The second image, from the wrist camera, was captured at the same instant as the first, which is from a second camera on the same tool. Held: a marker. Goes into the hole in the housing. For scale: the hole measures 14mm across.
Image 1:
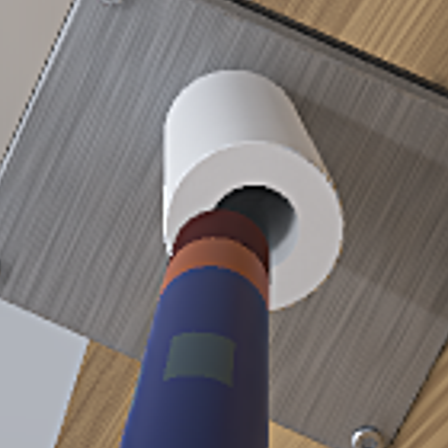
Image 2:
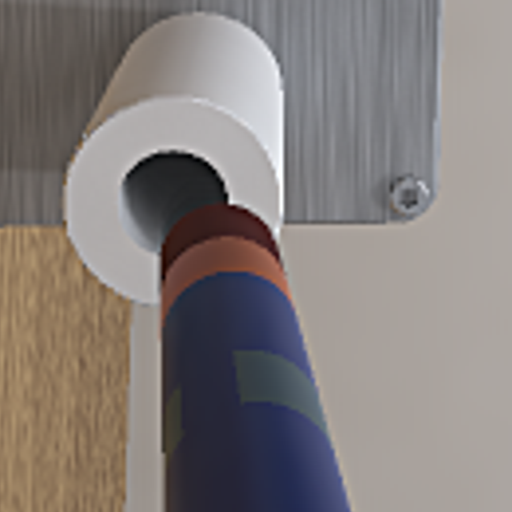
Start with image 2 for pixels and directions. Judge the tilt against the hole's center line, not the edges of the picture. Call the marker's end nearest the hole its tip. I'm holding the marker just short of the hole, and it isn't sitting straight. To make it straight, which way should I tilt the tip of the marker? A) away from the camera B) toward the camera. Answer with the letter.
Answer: B
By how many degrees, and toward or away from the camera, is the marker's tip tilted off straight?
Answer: 2 degrees, away from the camera.
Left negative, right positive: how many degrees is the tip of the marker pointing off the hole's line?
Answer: -5°
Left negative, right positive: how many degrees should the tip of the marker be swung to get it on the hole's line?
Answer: 5°
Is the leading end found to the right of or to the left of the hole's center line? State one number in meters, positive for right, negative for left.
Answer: +0.007
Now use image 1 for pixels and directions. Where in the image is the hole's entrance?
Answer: (253,228)
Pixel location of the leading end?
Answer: (221,254)
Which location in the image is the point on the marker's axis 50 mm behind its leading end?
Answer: (198,420)
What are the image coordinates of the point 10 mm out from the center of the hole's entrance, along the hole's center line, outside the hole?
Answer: (258,250)
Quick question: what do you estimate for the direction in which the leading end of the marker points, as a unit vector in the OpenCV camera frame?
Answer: [0.18, -0.15, 0.97]
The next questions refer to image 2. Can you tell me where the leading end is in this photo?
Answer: (219,258)
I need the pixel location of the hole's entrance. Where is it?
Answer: (173,204)
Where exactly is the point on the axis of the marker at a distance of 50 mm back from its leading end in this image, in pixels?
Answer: (248,457)
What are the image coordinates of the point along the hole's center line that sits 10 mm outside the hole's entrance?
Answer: (166,229)
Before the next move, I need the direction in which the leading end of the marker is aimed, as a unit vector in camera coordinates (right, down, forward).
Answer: [-0.16, -0.12, 0.98]
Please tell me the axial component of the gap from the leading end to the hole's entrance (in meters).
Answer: 0.020 m
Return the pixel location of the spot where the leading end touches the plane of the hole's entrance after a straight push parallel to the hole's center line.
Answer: (225,204)
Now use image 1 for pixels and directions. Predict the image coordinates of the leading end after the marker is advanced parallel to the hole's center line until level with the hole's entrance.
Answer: (215,210)
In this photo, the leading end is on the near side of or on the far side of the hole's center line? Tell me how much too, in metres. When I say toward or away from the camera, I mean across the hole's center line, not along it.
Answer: Near side, 0.004 m
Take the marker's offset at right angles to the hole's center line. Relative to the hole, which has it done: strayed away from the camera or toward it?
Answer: toward
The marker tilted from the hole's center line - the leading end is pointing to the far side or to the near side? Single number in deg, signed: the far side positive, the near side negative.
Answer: +2
